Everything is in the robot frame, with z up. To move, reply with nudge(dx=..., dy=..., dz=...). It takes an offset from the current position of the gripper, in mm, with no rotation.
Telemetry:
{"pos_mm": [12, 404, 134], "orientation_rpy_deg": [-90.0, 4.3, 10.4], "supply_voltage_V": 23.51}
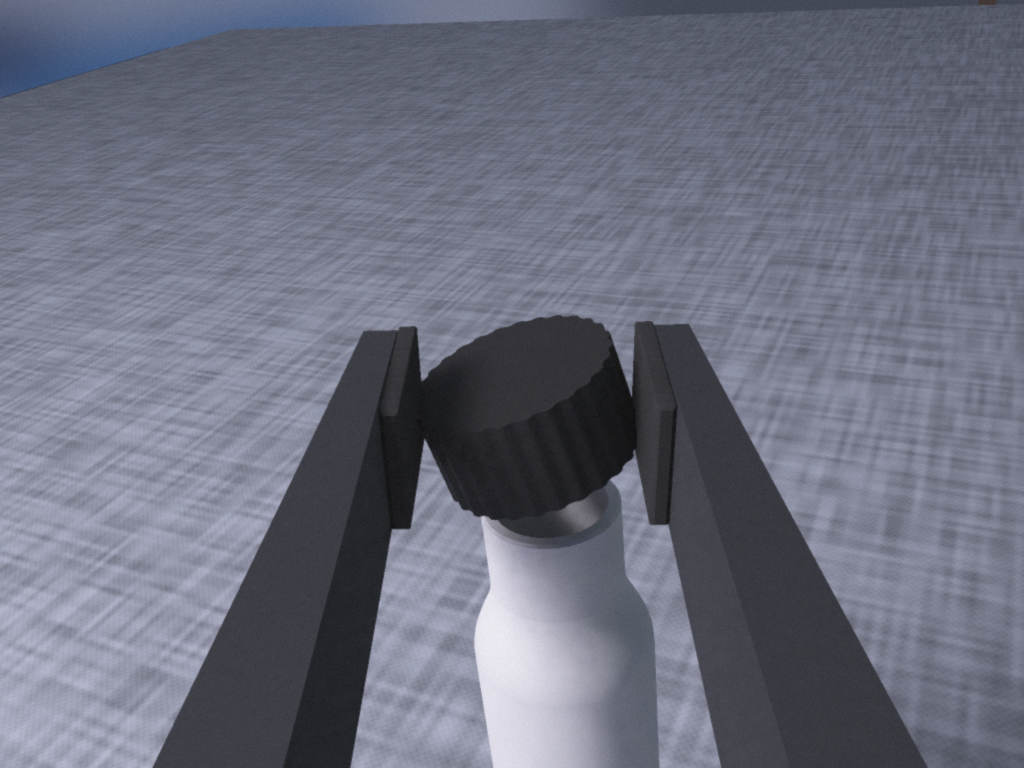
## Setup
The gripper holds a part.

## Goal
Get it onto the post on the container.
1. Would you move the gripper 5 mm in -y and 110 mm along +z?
nudge(dx=0, dy=-5, dz=110)
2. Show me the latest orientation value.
[-90.0, 4.3, 10.4]
